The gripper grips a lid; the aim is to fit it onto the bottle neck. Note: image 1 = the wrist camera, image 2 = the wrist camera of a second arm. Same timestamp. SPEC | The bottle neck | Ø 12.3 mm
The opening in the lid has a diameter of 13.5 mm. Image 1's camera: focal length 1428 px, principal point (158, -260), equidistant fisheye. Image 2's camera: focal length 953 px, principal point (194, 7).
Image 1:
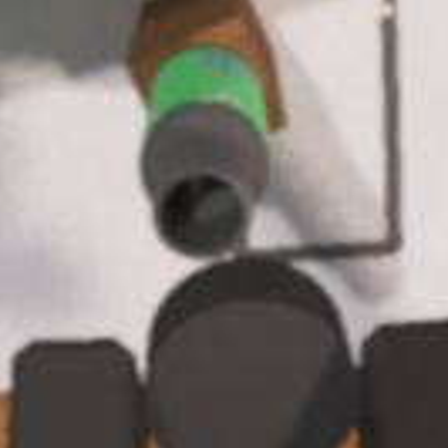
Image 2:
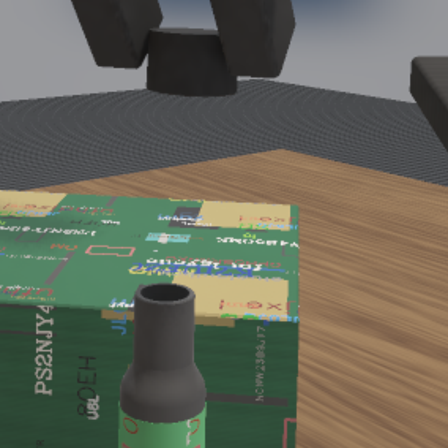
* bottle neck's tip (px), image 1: (202, 214)
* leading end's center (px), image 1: (246, 346)
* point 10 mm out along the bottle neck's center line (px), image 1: (201, 242)
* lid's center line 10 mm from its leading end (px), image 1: (250, 391)
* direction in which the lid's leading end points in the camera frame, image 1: [0.02, 0.03, 1.00]
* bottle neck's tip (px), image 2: (164, 292)
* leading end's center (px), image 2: (191, 90)
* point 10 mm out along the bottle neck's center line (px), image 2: (166, 243)
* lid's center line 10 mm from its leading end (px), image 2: (194, 40)
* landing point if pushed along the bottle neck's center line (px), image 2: (186, 295)
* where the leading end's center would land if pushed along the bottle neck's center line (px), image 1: (240, 208)
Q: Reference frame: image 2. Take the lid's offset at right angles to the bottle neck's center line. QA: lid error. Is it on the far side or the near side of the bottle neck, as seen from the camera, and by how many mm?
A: Near side, 1.1 mm
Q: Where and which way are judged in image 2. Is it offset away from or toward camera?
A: Toward
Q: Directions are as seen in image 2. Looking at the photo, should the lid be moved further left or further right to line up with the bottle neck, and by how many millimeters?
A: Further left, 4.4 mm
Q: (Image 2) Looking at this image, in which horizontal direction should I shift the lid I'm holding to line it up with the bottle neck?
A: To the left.
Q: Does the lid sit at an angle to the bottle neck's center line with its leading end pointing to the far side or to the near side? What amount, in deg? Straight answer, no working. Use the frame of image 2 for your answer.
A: 0°
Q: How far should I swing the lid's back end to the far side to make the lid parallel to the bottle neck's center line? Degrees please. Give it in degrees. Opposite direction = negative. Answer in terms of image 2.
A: 0
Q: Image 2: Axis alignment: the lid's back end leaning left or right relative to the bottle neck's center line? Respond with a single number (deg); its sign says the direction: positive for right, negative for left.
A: 2
